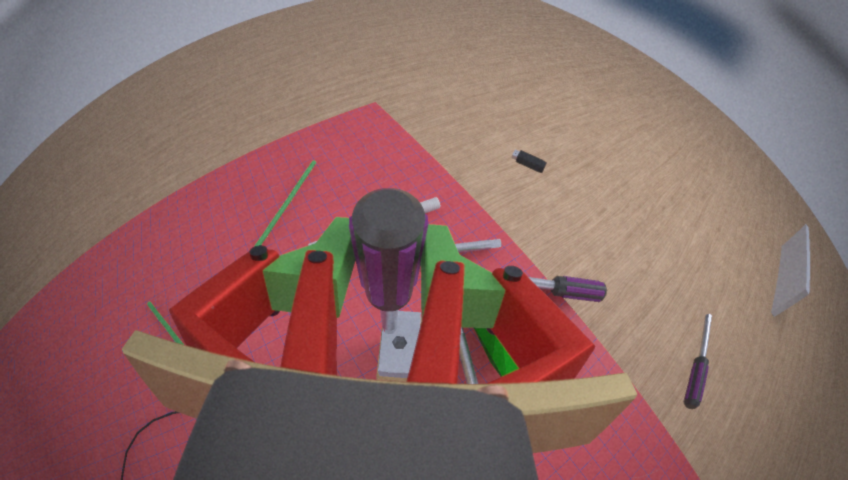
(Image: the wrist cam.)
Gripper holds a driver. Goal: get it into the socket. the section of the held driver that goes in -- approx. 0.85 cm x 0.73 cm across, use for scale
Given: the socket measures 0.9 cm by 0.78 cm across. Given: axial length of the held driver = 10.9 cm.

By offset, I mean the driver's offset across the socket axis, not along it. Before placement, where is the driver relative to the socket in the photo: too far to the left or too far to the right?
It's too far to the left.
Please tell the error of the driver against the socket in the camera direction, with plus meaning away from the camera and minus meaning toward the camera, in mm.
+5.9 mm
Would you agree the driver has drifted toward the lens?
No
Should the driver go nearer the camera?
Yes
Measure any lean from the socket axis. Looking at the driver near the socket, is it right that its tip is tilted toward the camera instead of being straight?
No
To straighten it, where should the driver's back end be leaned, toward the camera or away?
It should be leaned away from the camera.
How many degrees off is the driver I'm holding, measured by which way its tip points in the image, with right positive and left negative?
-2°
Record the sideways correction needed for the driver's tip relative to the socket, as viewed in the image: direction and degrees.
Right, 2°
